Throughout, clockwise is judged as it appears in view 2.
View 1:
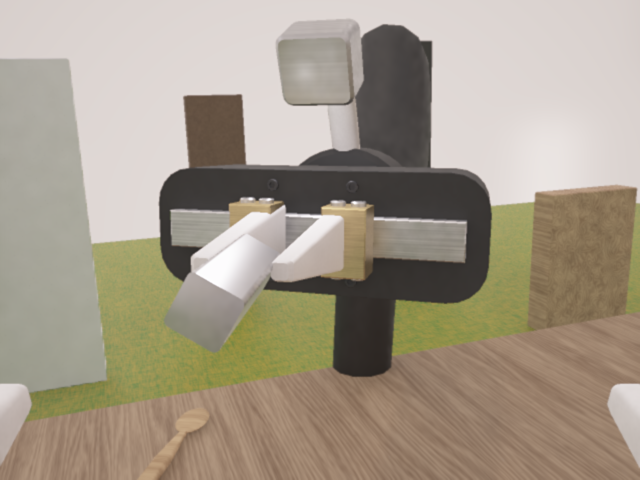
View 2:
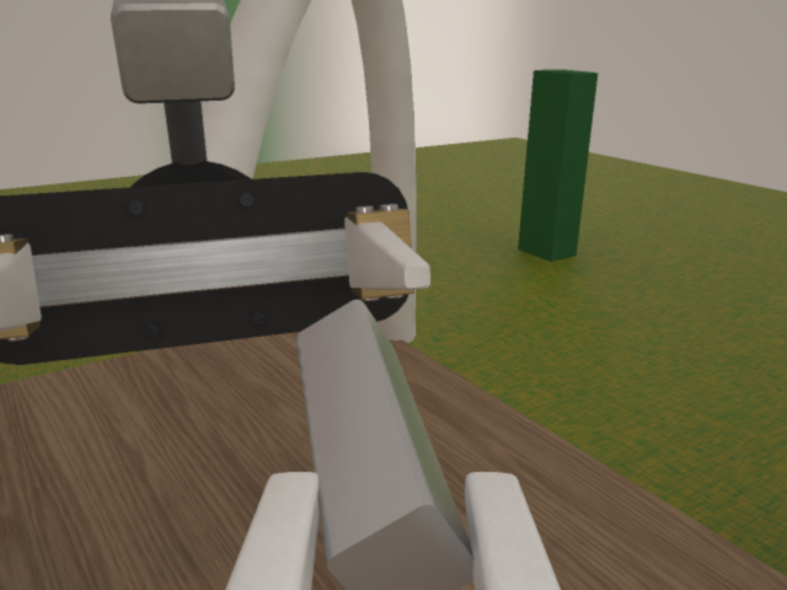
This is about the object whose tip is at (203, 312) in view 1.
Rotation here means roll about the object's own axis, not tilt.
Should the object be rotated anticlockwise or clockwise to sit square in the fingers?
clockwise

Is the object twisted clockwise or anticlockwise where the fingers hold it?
anticlockwise
